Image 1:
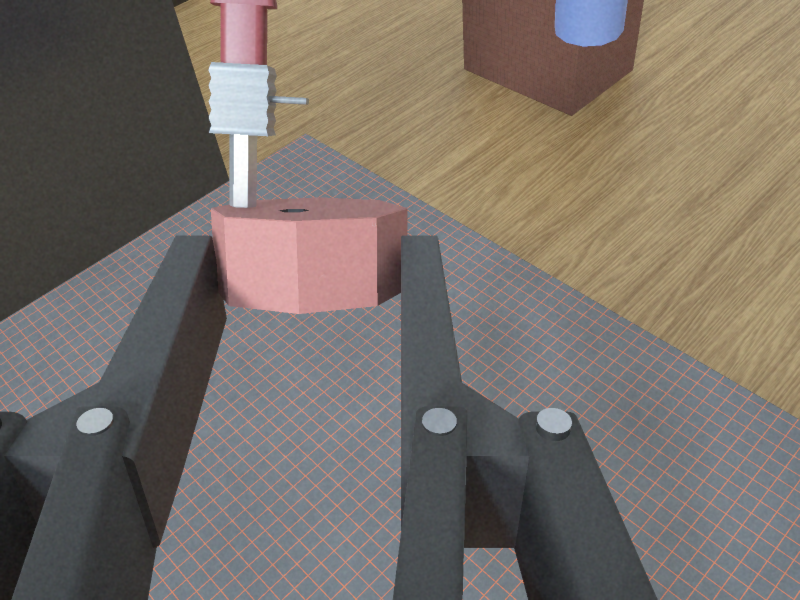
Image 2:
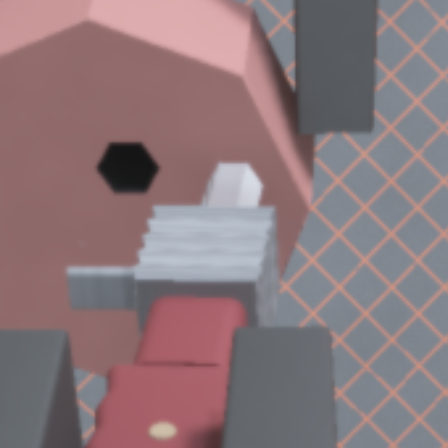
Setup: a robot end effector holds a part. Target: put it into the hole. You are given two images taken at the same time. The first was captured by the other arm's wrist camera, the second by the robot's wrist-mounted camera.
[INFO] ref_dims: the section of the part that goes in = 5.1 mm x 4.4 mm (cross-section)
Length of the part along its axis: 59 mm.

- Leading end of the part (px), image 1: [242, 206]
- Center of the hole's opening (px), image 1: [293, 210]
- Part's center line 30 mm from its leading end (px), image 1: [244, 37]
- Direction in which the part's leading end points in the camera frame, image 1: [-0.05, 0.97, 0.23]
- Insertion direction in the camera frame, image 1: [0.00, 0.97, 0.24]
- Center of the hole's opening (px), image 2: [128, 168]
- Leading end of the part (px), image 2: [234, 183]
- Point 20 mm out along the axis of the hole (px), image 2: [102, 274]
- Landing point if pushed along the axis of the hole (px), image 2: [235, 180]
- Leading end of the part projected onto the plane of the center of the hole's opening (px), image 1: [243, 209]

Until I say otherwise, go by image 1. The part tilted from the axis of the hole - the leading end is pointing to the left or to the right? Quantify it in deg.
Left, 3°

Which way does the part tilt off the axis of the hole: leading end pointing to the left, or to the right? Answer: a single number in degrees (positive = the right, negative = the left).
-3

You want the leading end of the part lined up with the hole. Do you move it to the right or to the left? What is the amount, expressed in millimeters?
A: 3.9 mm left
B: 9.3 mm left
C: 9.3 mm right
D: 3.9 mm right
C

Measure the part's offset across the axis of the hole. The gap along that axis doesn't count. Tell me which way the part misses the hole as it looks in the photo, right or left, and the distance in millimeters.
Left, 9.3 millimeters

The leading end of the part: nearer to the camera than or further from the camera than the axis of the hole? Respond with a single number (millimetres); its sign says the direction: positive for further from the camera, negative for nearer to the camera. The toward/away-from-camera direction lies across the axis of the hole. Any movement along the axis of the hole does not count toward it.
3.0

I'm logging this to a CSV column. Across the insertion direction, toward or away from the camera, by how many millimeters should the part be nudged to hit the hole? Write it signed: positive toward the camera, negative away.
3.0

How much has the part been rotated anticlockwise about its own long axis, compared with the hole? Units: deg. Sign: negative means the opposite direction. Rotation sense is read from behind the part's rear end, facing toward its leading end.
0

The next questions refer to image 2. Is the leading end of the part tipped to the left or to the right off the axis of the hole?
Right
